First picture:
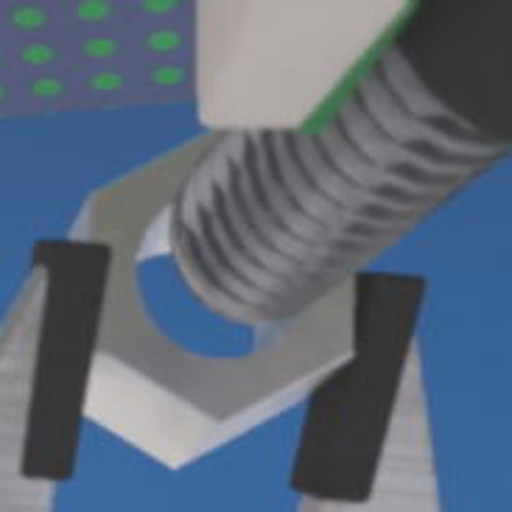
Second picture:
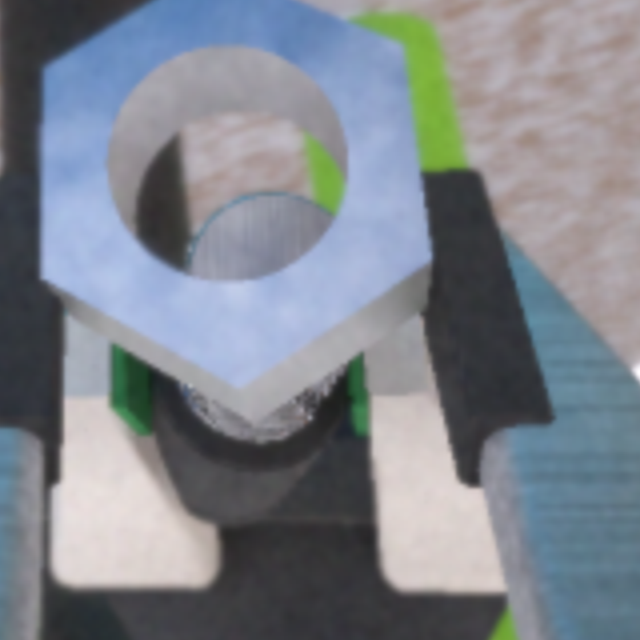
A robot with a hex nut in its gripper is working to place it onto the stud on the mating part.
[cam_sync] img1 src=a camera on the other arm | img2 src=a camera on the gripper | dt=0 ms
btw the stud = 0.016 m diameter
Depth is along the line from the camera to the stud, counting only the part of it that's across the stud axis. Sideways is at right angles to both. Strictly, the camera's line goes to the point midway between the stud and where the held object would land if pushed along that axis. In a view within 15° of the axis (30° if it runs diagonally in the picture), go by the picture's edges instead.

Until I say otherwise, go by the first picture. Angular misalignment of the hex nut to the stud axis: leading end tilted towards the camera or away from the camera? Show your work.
Leading end at (223, 272)
10 mm back along its center line: (188, 315)
If it were straight, that would be at (175, 316)
The difference has a component of 9.9 px away from the camera
At about 9.0 px/mm, that's 9.9 / 9.0 = 1.1 mm
Its rear end leans asin(1.1 / 10) = 6° that way, so its leading end points towards the camera
Answer: Towards
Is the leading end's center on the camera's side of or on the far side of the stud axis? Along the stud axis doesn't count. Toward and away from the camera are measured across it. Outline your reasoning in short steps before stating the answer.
The first picture: leading end at (223, 272), stud at (249, 239)
The second picture: leading end at (241, 215), stud at (278, 283)
Let g be the gap along the axis, d the offset away from the first picture's camera, and s the offset downward in the first picture
s ≈ 0.7 mm
In the first picture it looks 3.4 mm out along the axis: 0.61 g - 0.8 d = 3.4
In the second picture it looks -4.2 mm across the axis (right is positive): -0.94 d - 0.35 s = -4.2
Solving: g = 11.1 mm, d = 4.2 mm
Answer: Far side
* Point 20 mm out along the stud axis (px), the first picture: (148, 332)
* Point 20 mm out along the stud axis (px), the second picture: (302, 216)
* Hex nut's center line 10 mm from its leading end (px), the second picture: (230, 174)
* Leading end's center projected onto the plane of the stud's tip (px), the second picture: (233, 252)
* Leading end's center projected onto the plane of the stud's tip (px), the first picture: (287, 215)
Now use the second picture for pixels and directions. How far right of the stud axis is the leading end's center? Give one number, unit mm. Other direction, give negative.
-3.5
